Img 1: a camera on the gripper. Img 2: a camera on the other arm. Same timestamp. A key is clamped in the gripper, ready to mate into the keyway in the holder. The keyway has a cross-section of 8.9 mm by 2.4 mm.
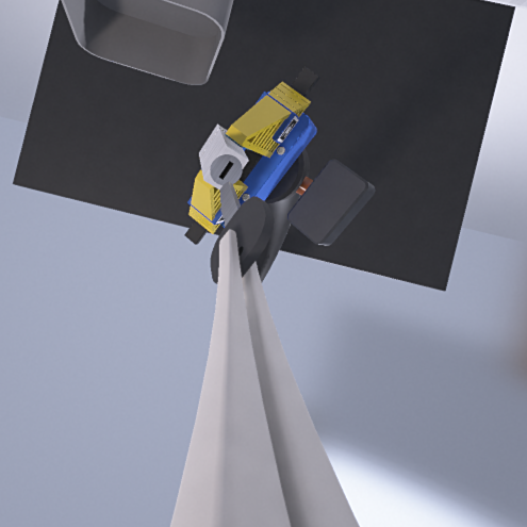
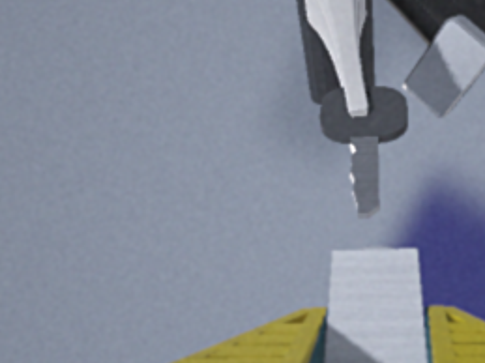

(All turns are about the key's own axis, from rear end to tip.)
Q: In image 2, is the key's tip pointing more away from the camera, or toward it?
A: Toward
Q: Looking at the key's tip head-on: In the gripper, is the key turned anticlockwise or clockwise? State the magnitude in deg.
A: 0°
